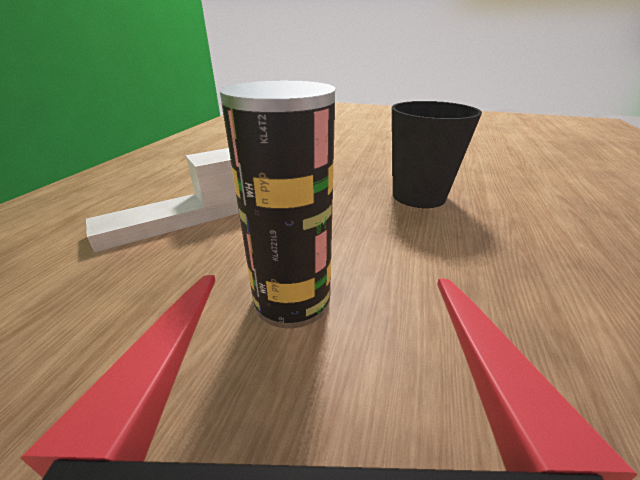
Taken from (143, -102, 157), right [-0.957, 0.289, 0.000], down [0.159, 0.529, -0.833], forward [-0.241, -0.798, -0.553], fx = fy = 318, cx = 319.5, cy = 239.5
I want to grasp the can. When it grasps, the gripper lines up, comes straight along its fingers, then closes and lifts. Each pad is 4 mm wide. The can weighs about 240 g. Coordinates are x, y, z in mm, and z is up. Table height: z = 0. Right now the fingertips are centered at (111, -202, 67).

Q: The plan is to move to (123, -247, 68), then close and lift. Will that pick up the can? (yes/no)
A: no

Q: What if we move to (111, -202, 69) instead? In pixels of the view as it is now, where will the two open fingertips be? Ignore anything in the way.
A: (214, 273) and (438, 277)

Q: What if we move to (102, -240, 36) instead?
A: (239, 274) and (402, 277)

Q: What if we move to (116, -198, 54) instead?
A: (208, 306) and (426, 310)
